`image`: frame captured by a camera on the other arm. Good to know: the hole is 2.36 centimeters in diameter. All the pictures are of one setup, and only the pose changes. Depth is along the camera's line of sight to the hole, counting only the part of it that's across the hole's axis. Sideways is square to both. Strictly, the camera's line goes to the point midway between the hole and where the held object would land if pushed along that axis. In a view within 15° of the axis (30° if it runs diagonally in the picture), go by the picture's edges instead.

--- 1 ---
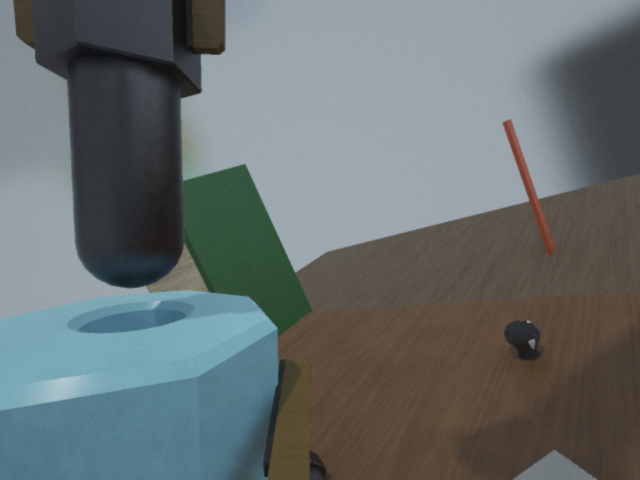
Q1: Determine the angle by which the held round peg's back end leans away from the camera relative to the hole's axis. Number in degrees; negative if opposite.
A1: 0
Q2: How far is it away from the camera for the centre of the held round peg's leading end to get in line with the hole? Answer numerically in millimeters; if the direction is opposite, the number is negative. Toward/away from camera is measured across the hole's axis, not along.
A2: 0.0
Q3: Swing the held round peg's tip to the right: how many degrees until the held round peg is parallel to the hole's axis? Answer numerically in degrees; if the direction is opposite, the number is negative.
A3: 0

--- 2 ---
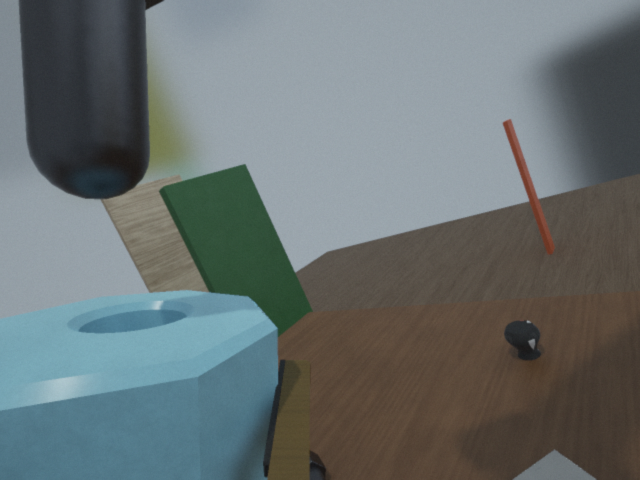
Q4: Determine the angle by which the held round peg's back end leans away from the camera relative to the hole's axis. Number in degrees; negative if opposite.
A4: 0
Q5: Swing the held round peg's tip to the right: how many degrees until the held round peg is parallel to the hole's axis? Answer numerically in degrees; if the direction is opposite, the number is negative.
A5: 0

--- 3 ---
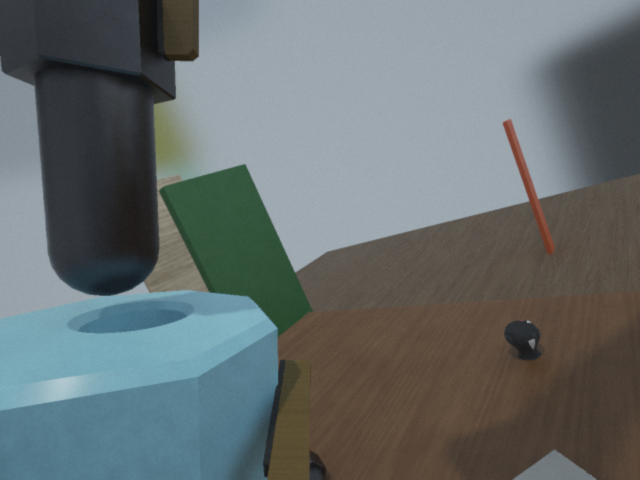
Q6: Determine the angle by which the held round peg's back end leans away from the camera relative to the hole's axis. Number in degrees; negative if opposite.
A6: -3
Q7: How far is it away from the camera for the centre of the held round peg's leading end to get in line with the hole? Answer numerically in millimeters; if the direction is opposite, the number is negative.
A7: -4.7
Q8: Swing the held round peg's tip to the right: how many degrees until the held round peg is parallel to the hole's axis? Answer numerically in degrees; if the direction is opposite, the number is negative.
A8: -1

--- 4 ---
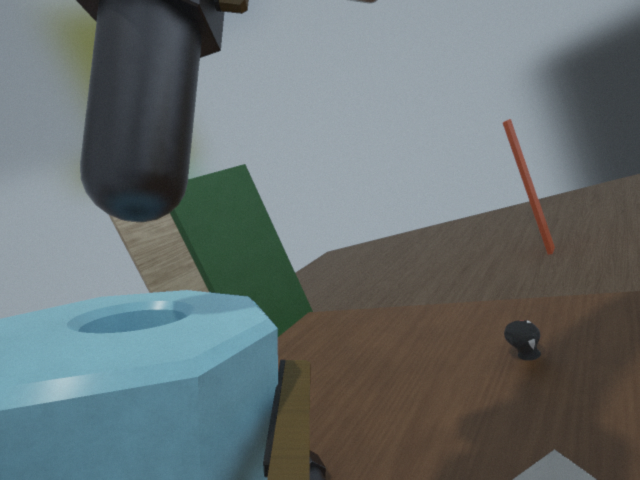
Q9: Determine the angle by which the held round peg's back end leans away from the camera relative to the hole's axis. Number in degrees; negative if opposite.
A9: 4
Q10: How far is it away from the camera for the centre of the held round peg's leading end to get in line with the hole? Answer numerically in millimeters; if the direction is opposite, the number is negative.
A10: 0.0
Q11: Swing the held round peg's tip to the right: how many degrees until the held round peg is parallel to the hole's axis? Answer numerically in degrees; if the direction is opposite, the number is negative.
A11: 7

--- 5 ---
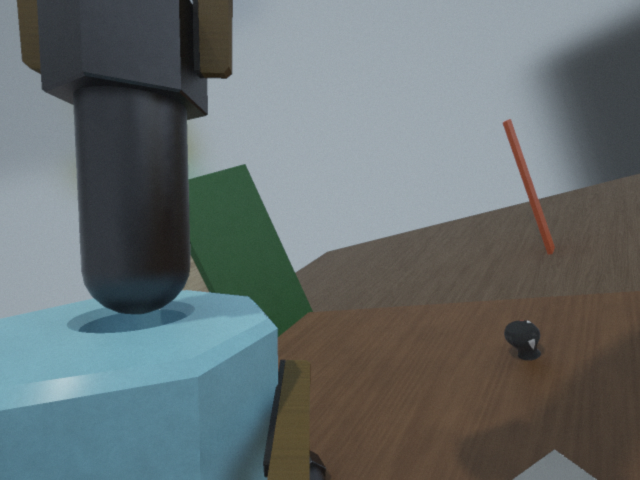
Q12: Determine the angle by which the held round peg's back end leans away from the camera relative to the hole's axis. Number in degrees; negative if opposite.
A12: 0
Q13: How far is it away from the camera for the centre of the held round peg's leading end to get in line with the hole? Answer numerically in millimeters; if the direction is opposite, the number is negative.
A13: 1.9
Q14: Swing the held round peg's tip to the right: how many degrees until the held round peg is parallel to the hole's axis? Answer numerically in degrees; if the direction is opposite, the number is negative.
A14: 0

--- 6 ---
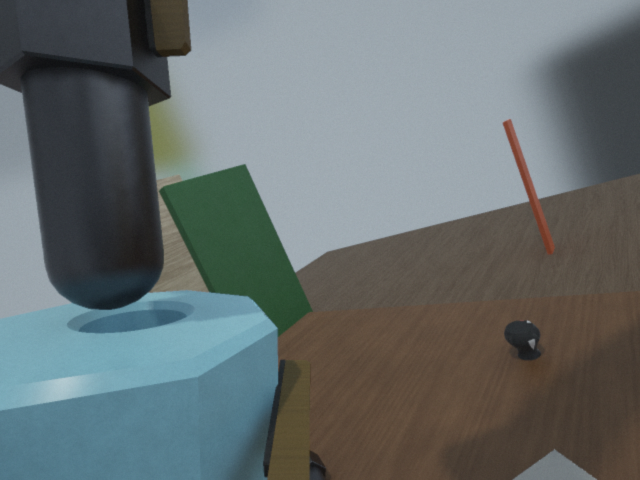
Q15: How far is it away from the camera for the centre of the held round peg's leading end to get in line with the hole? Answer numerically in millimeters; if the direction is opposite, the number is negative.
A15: 2.9
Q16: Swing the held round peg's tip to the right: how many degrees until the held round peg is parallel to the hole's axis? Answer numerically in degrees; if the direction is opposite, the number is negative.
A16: -4

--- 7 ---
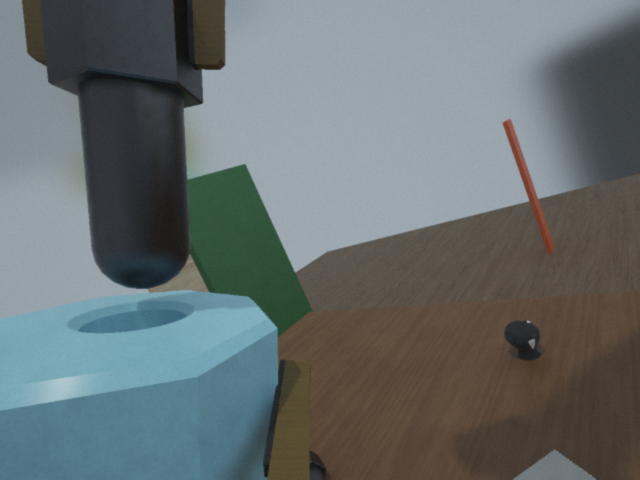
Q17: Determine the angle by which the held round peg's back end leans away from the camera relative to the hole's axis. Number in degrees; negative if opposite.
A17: -3
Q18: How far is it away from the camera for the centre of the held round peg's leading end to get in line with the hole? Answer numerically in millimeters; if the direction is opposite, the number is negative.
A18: -7.0
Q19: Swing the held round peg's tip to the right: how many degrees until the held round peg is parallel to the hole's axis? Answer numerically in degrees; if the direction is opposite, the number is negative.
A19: -2

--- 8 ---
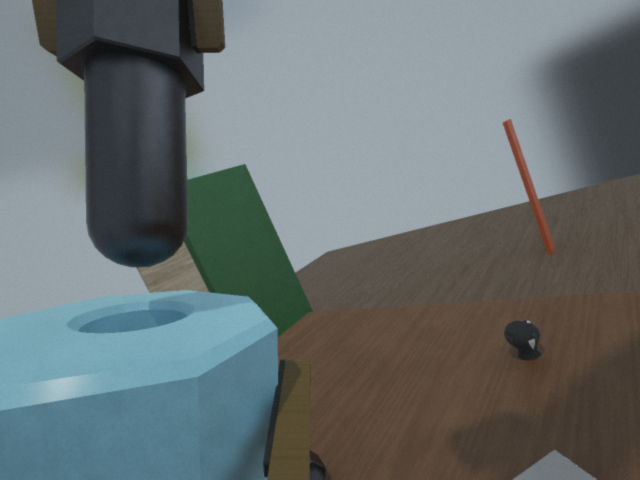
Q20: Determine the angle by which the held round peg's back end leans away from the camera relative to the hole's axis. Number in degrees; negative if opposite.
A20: 6
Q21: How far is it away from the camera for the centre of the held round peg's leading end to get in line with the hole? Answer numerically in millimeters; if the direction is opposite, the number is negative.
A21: -3.9
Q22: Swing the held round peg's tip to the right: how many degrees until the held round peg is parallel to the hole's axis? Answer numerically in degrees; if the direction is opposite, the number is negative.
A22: 1
